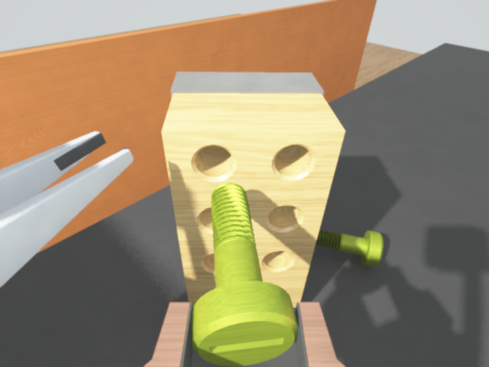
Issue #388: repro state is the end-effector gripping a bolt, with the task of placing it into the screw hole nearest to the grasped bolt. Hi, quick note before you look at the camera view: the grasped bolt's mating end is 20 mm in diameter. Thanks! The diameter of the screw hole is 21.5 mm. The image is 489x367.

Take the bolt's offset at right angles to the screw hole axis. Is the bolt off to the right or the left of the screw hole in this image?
The right

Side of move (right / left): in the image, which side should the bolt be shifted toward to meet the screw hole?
Left

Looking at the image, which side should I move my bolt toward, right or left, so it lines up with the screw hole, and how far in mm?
Left, 8.0 mm

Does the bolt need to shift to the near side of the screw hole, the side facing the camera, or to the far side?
near

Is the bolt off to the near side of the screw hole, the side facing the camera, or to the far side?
far

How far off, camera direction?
11.8 mm too far from the camera.

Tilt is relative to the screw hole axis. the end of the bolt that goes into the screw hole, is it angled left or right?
left

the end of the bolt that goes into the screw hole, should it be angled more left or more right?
right

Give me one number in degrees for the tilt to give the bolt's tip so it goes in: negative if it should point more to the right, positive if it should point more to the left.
-3°
